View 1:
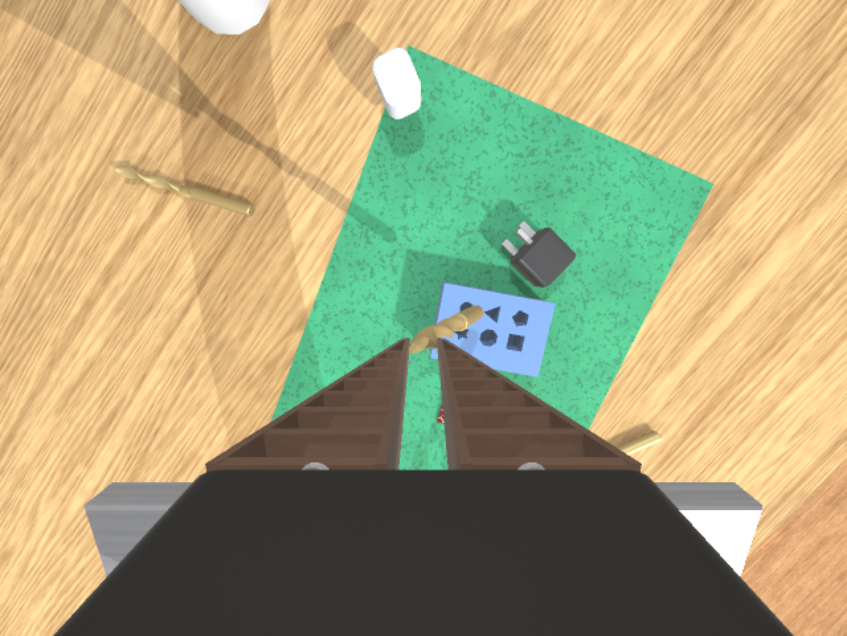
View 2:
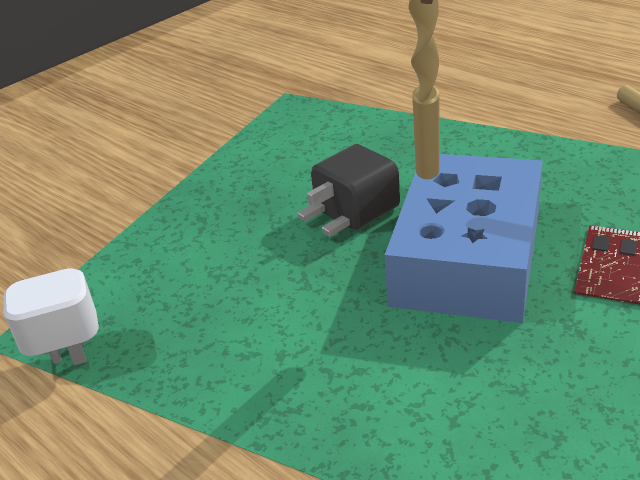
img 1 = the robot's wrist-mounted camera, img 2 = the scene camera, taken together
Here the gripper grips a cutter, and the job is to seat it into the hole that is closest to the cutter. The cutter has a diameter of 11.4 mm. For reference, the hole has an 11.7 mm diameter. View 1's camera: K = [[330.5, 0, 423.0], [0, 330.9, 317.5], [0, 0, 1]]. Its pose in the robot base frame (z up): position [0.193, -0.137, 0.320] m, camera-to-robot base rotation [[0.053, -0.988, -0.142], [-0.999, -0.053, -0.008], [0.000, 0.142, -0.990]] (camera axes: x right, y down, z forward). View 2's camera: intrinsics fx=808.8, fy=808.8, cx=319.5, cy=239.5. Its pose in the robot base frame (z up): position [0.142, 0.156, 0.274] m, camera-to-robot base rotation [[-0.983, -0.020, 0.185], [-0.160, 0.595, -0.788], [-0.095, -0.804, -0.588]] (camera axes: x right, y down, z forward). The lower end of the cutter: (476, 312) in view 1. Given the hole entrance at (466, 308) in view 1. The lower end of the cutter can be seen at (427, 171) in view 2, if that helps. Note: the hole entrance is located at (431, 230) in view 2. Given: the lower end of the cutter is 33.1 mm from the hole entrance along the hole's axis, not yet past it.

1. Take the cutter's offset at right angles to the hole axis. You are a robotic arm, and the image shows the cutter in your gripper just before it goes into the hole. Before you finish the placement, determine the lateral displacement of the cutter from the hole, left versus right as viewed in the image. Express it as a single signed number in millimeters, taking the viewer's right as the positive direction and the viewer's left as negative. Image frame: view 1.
+3.2 mm

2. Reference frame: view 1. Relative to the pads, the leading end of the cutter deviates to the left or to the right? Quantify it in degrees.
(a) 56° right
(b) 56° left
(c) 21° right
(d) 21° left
c

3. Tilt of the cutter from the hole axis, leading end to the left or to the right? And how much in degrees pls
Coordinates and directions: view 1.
21° right

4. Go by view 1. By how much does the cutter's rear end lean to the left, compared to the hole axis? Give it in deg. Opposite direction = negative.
21

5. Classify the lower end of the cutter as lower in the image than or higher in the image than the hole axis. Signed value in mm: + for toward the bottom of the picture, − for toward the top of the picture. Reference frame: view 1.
-1.1

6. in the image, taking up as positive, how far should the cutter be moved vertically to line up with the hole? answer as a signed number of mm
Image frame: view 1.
-1.1 mm
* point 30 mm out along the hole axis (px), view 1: (471, 313)
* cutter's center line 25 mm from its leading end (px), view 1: (469, 316)
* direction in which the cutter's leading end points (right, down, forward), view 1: [0.35, -0.13, 0.93]
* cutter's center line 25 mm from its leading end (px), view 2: (426, 137)
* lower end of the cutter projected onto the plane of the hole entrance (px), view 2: (428, 227)
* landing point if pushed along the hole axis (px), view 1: (470, 307)
